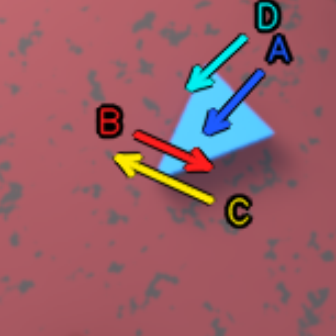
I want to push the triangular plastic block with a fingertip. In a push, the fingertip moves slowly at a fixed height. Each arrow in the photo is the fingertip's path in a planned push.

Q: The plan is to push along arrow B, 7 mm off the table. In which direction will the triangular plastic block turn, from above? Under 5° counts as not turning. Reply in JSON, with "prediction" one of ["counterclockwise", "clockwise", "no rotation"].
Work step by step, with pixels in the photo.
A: The push goes from (137, 134) to (207, 166).
In the photo, it goes mostly right.
The center of mass is at (211, 126).
The push's line passes below the center of mass.
Pushing right, below the center of mass, turns it counterclockwise.
Answer: {"prediction": "counterclockwise"}
